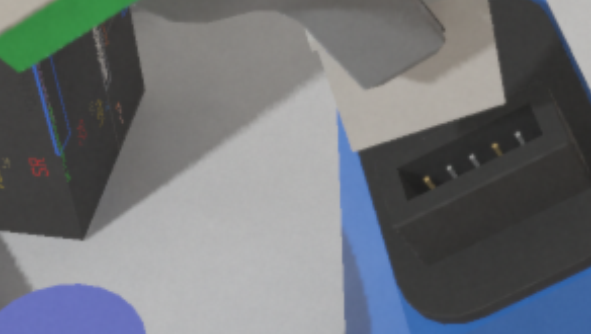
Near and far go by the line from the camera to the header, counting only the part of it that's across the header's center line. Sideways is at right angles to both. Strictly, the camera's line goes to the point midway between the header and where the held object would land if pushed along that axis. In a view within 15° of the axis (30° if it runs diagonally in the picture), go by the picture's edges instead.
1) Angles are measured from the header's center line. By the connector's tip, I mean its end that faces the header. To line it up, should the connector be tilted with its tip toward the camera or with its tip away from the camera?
Tilt it 7° with its tip toward the camera.
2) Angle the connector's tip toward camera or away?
toward
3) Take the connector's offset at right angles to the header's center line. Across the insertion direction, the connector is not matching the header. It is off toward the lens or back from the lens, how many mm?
Toward the lens, 3.8 mm.
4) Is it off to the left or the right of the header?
left
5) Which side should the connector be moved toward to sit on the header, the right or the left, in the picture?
right
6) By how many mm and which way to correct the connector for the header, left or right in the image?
2.4 mm right
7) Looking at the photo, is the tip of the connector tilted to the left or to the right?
To the left.
